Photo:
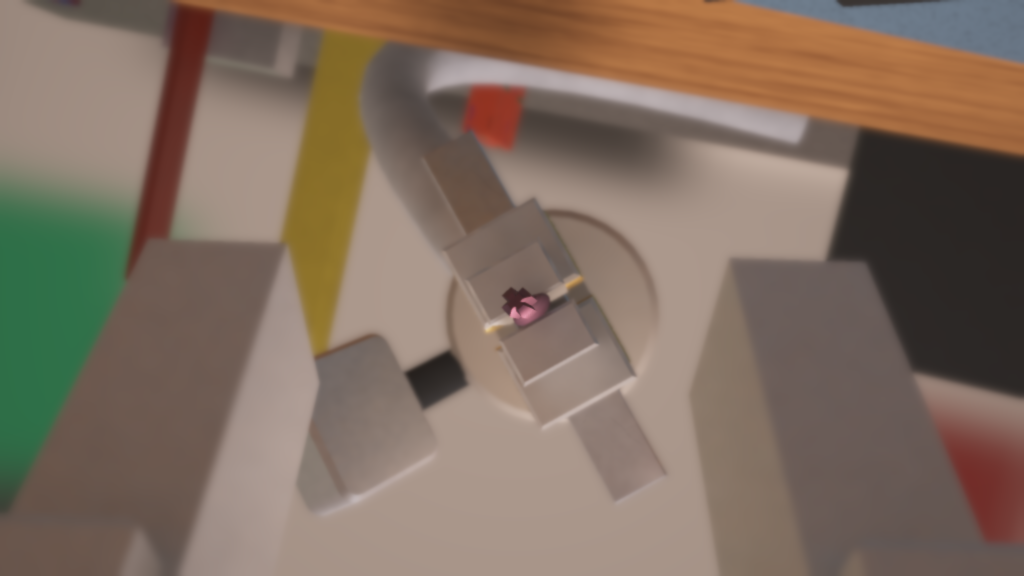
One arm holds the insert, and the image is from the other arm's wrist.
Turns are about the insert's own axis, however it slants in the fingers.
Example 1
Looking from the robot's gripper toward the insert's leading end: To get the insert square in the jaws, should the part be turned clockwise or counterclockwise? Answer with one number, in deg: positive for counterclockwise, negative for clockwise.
14
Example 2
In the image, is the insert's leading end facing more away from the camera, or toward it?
toward
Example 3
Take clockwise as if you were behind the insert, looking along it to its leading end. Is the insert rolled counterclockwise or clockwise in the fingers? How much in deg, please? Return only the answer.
14° clockwise
